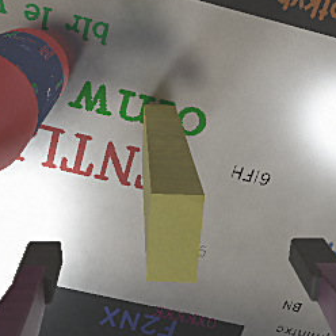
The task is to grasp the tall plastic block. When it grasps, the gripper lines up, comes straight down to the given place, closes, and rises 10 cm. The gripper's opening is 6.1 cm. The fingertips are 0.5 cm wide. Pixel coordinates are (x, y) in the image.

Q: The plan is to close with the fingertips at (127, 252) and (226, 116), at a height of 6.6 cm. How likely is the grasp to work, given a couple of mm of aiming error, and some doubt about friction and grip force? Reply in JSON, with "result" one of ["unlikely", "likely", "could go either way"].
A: {"result": "could go either way"}
